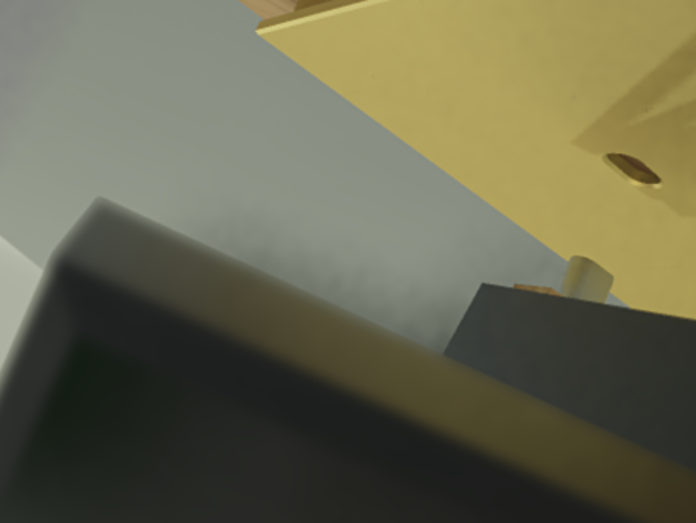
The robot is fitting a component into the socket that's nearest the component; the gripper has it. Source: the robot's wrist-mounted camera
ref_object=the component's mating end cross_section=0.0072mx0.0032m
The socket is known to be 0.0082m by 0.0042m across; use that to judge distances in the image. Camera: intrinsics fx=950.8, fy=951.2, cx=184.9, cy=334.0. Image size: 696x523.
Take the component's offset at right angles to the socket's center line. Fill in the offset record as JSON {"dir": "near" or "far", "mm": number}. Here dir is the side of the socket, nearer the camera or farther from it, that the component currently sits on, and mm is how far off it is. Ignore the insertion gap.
{"dir": "far", "mm": 7}
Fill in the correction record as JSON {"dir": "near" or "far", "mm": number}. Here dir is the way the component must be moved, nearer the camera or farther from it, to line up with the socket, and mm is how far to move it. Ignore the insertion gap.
{"dir": "near", "mm": 7}
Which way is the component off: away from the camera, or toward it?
away
